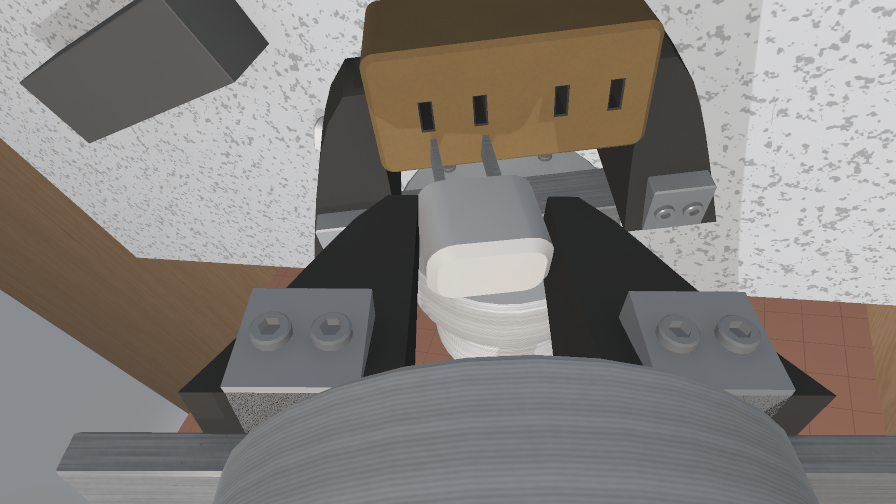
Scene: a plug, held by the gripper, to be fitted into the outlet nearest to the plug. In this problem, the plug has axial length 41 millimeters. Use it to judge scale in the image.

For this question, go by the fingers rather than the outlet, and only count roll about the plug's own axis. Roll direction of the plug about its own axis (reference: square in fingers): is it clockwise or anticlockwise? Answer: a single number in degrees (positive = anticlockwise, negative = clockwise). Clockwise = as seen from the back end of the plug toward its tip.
0
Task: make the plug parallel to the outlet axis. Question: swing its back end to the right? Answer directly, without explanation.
no
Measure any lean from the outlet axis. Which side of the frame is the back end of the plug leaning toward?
Right
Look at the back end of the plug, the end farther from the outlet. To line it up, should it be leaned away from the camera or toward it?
Toward it
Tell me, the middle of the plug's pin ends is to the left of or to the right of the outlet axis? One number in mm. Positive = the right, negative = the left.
0.3
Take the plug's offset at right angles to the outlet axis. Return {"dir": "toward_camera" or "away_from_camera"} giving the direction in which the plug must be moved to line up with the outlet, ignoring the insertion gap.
{"dir": "toward_camera"}
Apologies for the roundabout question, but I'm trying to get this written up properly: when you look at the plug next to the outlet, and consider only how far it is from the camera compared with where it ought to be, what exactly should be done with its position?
Move it closer to the camera
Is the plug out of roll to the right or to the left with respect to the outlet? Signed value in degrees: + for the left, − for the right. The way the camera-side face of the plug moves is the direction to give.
-7
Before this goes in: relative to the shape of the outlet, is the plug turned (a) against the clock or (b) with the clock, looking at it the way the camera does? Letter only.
b
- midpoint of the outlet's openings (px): [453, 114]
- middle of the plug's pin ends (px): [458, 146]
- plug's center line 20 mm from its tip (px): [473, 202]
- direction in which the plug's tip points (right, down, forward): [-0.15, -0.75, 0.65]
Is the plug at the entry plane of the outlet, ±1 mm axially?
yes
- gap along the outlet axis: 0.8 mm
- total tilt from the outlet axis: 6°
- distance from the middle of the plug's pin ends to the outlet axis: 8.7 mm
